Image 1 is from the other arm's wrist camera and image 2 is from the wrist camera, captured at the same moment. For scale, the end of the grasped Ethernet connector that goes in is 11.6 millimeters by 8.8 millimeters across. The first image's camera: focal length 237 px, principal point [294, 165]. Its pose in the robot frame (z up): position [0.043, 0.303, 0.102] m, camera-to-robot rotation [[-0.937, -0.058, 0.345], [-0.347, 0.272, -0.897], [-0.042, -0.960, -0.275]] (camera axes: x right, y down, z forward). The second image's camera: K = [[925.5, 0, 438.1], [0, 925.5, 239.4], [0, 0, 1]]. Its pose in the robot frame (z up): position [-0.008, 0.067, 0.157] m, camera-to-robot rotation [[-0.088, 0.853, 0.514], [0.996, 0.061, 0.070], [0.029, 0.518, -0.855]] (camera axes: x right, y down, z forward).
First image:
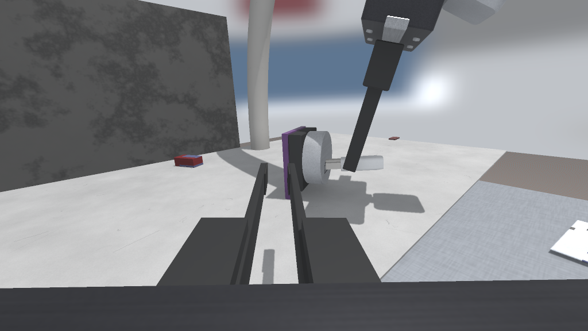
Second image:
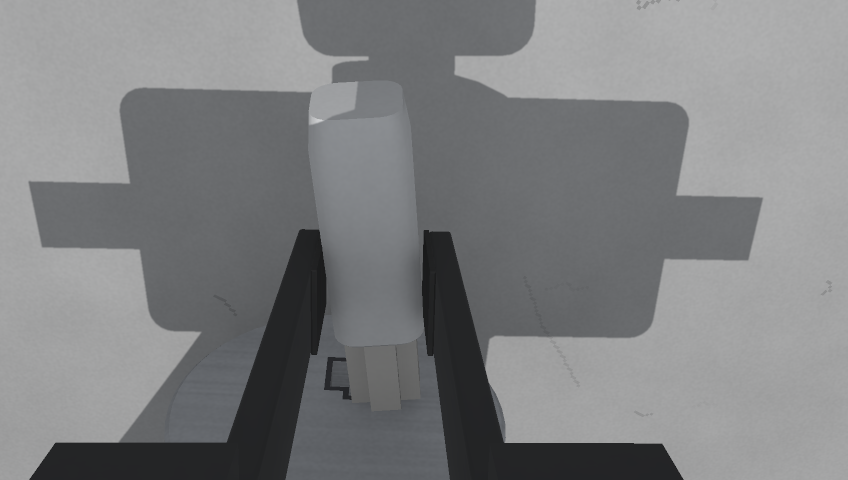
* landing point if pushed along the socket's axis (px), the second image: [386, 393]
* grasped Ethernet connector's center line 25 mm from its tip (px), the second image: [374, 273]
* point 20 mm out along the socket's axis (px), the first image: [345, 169]
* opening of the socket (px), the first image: [325, 167]
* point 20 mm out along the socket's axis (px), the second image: [371, 281]

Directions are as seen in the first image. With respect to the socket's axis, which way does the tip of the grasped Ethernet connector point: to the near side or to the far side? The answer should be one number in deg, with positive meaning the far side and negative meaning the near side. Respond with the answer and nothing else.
-6

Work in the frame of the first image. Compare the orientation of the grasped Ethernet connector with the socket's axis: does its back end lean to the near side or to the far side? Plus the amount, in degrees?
far side, 6 deg

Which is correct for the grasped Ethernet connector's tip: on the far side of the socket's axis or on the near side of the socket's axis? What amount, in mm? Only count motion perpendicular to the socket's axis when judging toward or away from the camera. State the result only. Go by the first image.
near side, 4.9 mm

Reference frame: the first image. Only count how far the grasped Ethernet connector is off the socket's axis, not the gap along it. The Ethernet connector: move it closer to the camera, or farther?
Farther
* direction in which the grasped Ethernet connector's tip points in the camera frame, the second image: [0.04, 0.82, 0.58]
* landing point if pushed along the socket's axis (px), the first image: [325, 164]
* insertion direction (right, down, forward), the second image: [-0.09, 0.85, 0.51]
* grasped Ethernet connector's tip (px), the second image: [386, 388]
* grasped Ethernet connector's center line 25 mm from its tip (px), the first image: [351, 163]
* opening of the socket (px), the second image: [365, 375]
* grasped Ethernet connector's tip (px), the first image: [326, 164]
